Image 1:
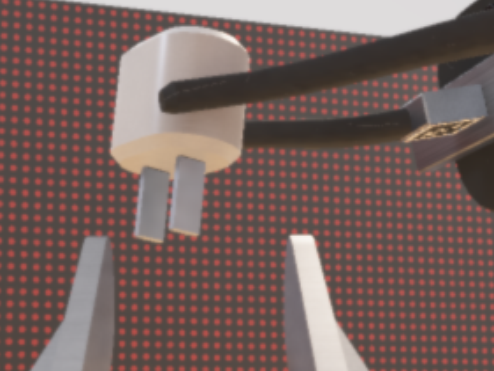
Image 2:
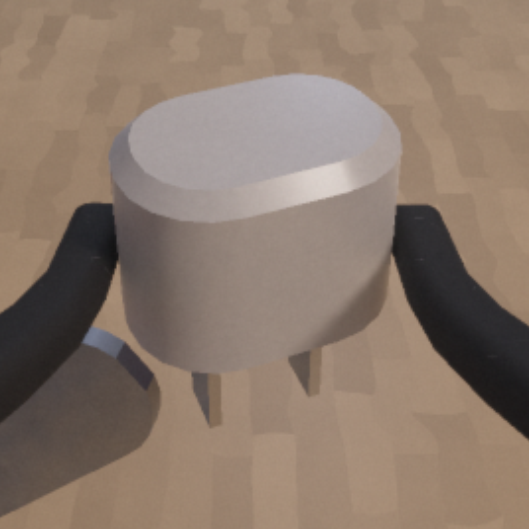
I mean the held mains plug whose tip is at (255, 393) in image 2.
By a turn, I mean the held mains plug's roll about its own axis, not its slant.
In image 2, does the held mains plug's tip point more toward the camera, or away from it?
Away
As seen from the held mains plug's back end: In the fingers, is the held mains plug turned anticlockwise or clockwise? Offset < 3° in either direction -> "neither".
Anticlockwise
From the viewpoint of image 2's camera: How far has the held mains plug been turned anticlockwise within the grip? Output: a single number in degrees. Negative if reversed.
+22.0
